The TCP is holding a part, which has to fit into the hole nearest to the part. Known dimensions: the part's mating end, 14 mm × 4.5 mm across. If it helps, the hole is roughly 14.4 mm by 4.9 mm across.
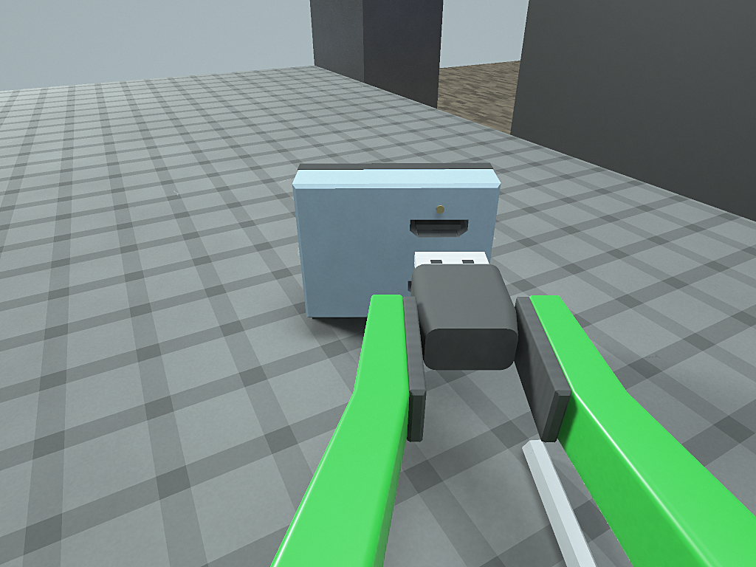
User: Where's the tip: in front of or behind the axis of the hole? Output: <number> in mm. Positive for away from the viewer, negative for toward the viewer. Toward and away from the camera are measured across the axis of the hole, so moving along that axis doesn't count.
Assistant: -4
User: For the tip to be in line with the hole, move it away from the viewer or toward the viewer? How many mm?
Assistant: 4 mm away
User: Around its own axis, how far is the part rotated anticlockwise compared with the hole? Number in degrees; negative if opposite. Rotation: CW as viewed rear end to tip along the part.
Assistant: 0
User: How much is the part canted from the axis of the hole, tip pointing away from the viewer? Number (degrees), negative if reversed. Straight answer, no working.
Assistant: 0
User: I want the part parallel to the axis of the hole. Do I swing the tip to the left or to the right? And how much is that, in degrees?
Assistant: 0 deg
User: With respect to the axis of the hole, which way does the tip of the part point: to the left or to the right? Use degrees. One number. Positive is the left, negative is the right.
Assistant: 0
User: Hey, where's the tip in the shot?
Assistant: x=448, y=260
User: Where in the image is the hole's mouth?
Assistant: x=438, y=228
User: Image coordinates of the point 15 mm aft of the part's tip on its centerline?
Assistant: x=458, y=302
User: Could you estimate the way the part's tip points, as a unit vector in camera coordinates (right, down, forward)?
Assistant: [0.00, -0.54, 0.84]
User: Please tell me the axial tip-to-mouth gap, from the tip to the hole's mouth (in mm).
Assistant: 23
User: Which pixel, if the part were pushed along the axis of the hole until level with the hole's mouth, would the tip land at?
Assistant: x=437, y=214
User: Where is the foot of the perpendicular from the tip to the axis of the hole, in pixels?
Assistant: x=450, y=276
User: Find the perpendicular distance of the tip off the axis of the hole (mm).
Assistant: 4
